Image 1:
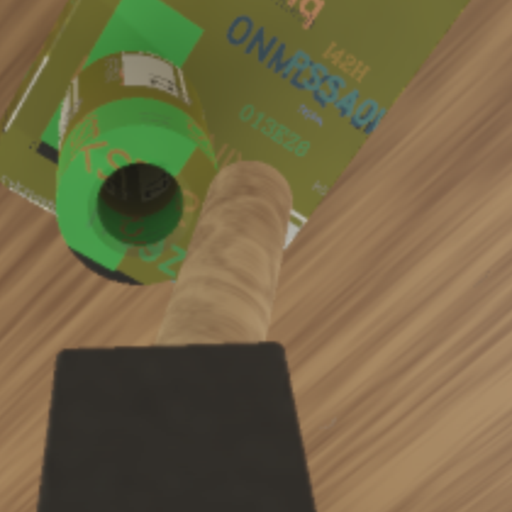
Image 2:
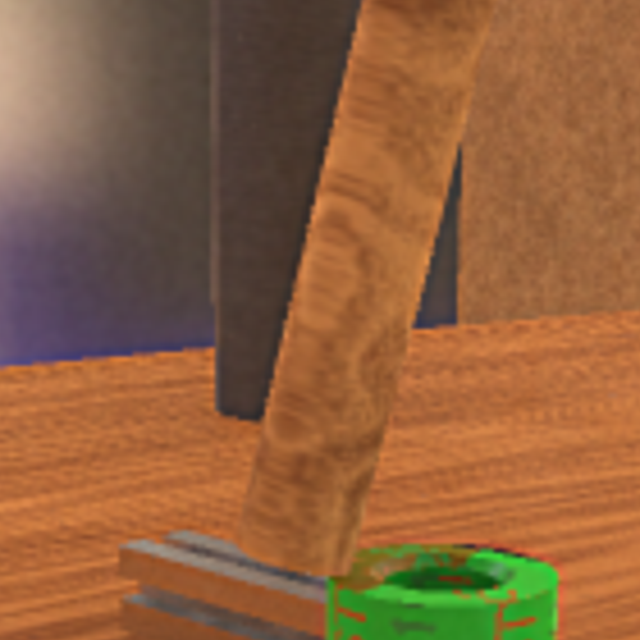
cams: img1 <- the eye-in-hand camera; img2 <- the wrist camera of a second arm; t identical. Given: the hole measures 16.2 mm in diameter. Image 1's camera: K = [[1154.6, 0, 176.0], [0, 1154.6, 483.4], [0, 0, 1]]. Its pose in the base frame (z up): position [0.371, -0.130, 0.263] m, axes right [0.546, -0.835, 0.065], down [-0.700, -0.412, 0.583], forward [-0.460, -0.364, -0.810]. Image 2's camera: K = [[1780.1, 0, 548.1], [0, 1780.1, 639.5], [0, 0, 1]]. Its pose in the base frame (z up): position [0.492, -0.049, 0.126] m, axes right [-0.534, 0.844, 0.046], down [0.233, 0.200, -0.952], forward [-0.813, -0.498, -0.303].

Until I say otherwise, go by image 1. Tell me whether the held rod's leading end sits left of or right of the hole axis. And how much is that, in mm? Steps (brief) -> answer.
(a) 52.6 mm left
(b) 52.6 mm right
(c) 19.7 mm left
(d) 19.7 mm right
Leading end at (249, 201), hole at (140, 208)
Gap along the axis ≈ 1.9 mm
Pushed straight in, it lands at (248, 197)
Its miss has a component of 108.0 px right
Scale that way ≈ 5.48 px/mm
Offset = 108.0 / 5.48 = 19.7 mm
=> d
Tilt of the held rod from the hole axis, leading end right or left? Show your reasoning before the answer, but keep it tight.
Leading end at (249, 201)
30 mm back along its center line: (229, 277)
If it were straight, that would be at (271, 273)
The difference has a component of 42.3 px left
At about 6.25 px/mm, that's 42.3 / 6.25 = 6.8 mm
Its back end leans asin(6.8 / 30) = 13° that way, so its leading end points right
=> Right
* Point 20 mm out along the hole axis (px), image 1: (145, 254)
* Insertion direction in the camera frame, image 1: [-0.07, -0.58, 0.81]
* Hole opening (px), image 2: (443, 572)
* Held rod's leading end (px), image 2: (292, 555)
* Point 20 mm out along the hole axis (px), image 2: (447, 423)
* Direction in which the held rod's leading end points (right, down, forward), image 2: [-0.27, 0.93, 0.27]
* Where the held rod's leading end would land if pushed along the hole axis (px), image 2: (292, 569)
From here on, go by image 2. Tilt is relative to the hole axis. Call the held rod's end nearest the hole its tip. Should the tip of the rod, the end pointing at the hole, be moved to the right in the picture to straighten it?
Yes
